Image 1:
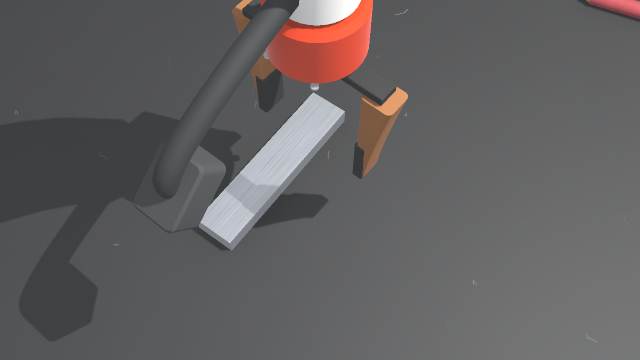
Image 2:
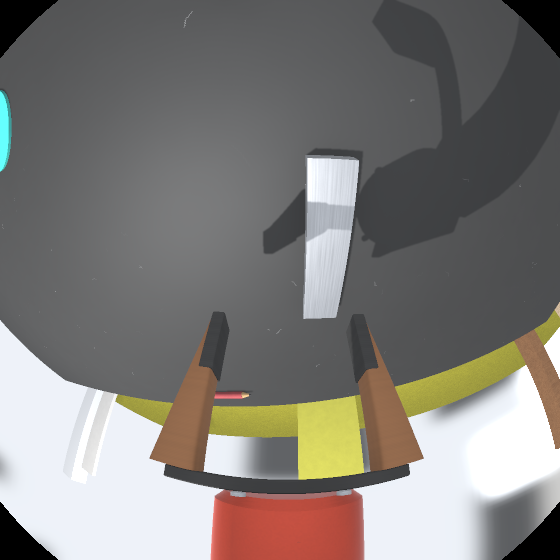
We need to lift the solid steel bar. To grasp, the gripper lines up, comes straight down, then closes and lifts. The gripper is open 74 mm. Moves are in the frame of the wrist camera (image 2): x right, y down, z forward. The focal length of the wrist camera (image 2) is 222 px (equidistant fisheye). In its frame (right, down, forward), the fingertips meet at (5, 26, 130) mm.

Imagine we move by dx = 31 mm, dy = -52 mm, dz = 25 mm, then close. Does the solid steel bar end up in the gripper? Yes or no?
Yes
